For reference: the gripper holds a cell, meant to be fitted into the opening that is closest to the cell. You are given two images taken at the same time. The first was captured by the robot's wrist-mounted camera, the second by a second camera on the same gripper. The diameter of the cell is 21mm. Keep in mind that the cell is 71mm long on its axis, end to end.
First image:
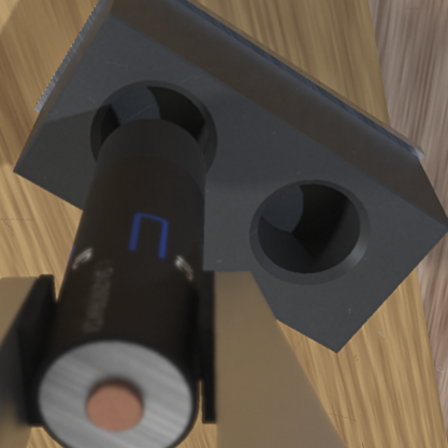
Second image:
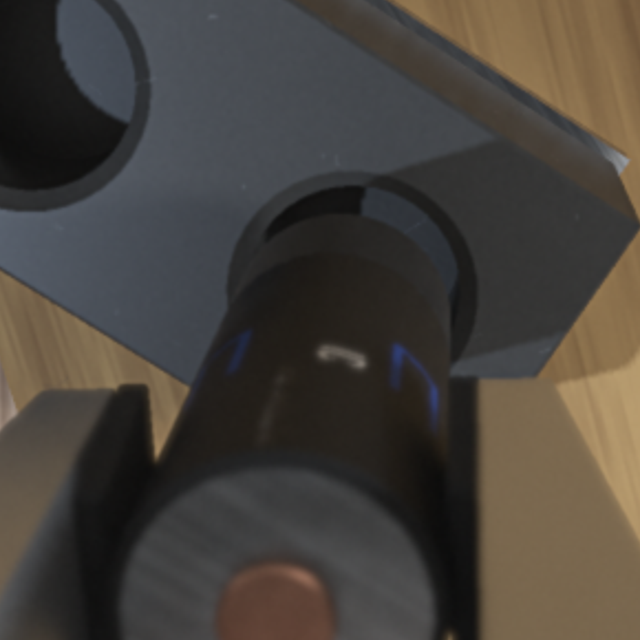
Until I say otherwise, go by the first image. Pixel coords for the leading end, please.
[151, 168]

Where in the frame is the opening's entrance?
[153, 141]

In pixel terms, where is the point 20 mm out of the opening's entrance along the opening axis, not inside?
[147, 183]

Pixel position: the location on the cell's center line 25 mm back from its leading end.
[142, 230]

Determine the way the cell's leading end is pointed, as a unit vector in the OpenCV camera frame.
[0.03, -0.48, 0.88]

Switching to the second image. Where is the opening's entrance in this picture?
[352, 294]

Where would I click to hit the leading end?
[342, 318]

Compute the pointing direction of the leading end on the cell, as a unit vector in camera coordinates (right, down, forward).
[0.01, -0.24, 0.97]

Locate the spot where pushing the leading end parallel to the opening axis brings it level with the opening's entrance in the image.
[349, 289]

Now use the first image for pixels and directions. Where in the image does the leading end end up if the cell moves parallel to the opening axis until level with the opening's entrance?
[154, 143]

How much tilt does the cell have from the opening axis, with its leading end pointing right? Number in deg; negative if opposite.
0
